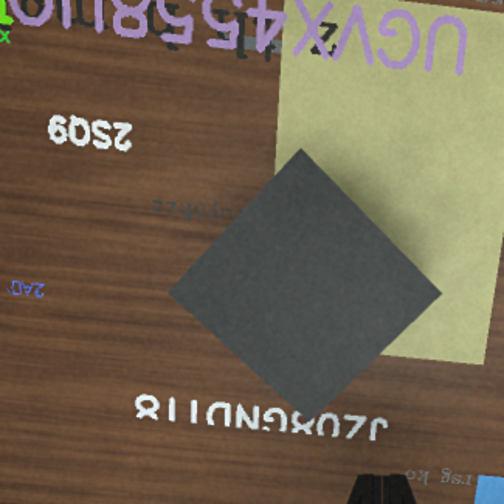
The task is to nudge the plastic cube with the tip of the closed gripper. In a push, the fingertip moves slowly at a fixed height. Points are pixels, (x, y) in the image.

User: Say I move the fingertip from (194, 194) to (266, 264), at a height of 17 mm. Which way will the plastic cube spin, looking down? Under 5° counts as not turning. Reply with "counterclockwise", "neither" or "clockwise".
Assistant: counterclockwise
